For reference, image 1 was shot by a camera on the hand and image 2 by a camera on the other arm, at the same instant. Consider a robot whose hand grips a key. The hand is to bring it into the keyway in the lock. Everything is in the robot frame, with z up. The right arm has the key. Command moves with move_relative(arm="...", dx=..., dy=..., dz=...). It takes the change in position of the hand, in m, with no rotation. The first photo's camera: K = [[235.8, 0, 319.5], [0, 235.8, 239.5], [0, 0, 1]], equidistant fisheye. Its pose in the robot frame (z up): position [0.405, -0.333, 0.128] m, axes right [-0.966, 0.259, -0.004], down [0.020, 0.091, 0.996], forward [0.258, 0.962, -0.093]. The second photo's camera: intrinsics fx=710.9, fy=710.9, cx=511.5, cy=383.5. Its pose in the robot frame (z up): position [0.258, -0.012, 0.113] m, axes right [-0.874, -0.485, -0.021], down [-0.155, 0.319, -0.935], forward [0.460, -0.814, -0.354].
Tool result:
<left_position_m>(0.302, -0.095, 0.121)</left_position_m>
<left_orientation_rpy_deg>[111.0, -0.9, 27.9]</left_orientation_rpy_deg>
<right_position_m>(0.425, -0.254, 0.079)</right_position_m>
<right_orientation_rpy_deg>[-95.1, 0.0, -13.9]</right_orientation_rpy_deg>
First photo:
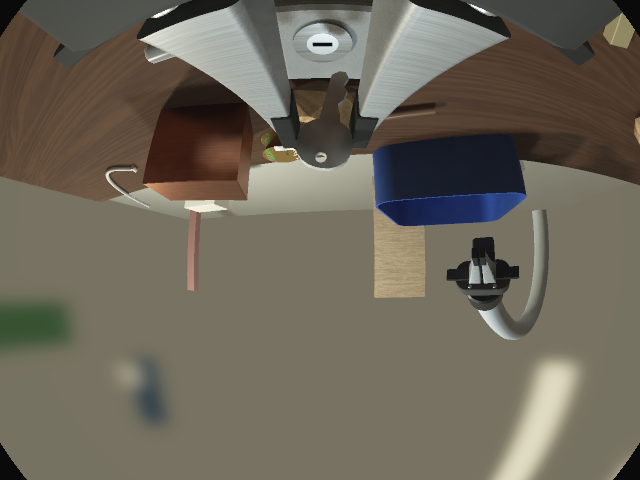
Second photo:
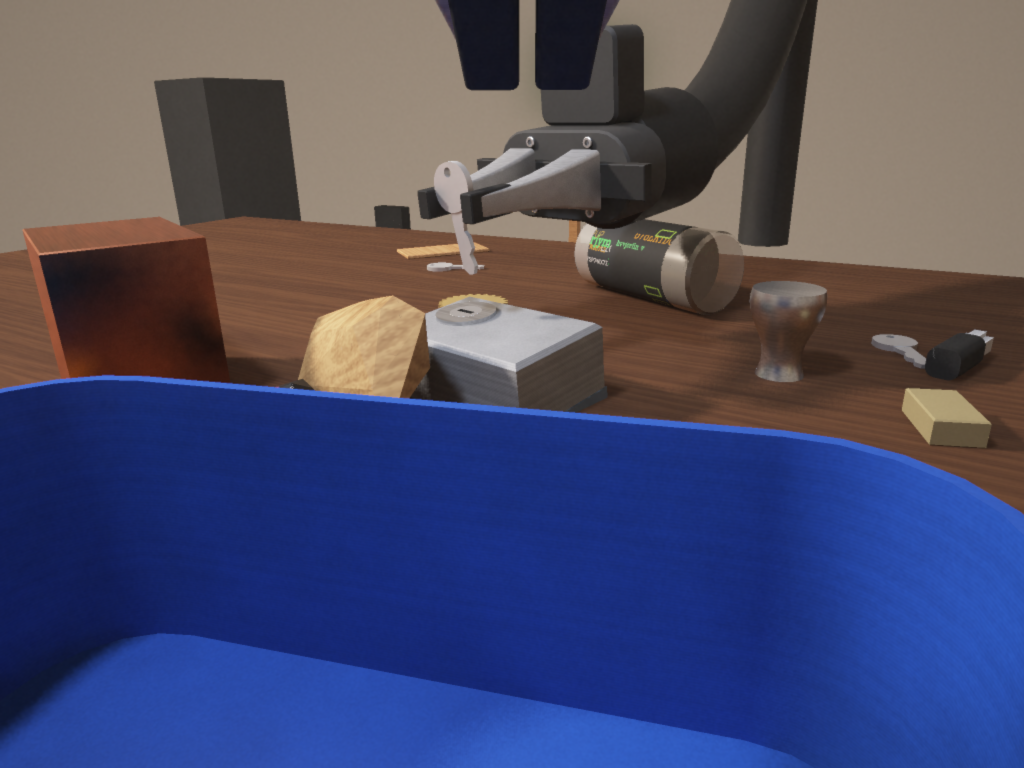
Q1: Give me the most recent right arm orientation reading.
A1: [-95.1, 0.0, -13.9]
